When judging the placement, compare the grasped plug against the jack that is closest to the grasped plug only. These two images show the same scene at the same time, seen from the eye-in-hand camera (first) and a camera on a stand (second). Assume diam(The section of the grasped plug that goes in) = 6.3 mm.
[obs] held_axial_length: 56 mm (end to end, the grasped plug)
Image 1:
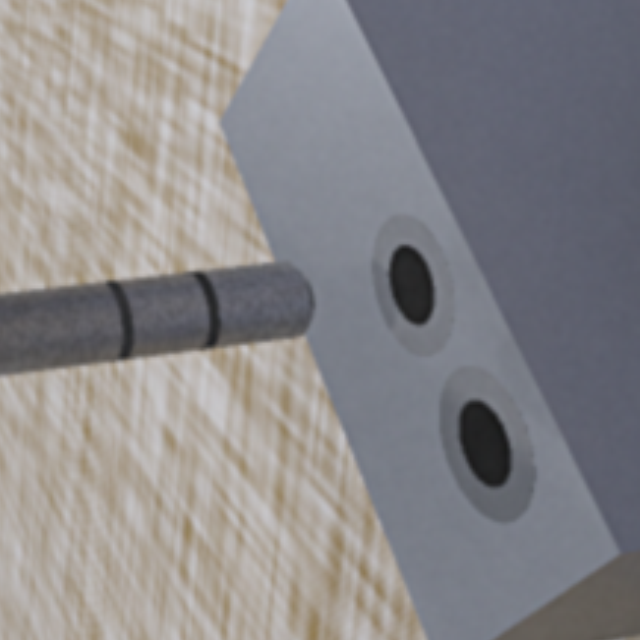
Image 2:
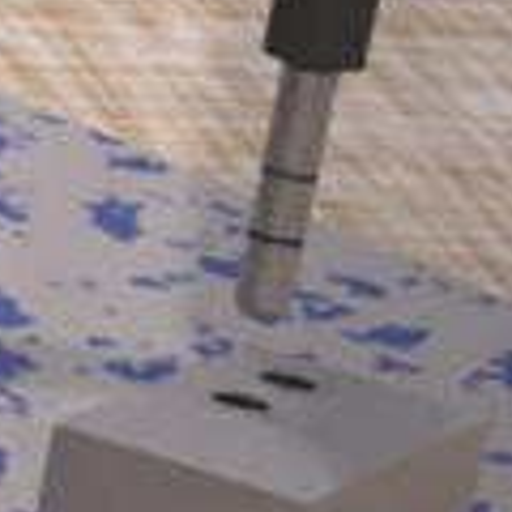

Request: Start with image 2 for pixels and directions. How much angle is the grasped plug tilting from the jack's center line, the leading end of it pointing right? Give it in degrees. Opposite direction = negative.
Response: 0.2
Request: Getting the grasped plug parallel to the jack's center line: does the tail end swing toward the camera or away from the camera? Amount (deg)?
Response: Toward, 0.2°
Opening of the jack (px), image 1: (411, 284)
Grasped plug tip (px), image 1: (301, 297)
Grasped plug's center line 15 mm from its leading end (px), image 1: (135, 318)
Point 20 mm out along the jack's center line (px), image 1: (196, 311)
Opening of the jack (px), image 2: (240, 402)
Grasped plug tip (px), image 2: (259, 314)
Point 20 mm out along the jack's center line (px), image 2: (276, 234)
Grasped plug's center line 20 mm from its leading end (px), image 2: (295, 145)
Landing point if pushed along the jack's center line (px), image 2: (240, 402)
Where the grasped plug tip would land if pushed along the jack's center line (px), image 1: (411, 284)
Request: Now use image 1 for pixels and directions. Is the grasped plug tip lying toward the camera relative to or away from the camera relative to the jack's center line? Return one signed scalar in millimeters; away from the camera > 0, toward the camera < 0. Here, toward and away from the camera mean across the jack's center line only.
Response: 0.0
